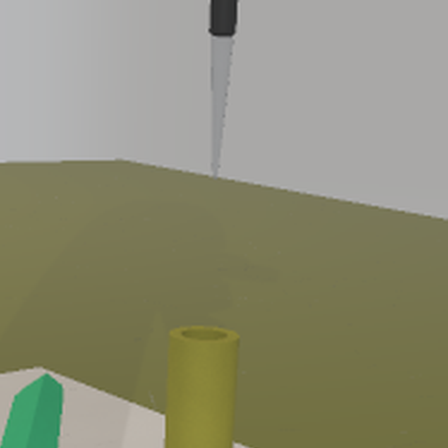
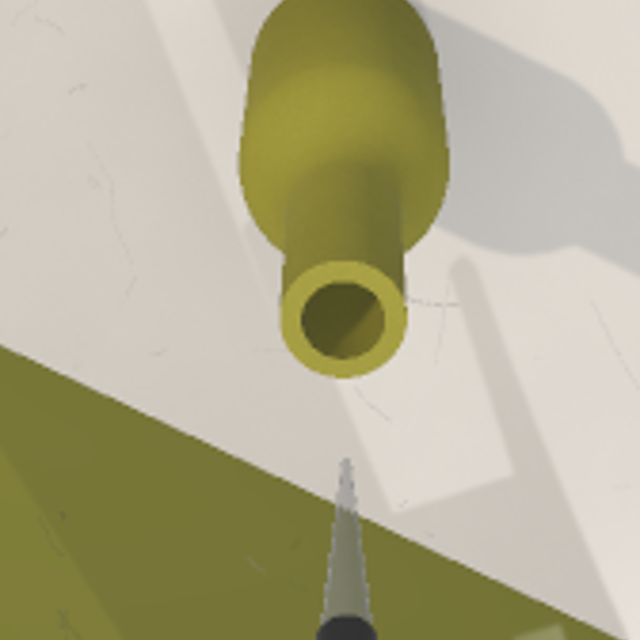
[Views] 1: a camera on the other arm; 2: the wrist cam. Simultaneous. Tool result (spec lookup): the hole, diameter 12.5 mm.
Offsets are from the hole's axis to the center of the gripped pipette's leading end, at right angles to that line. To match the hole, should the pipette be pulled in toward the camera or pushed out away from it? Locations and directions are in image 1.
Pulled in
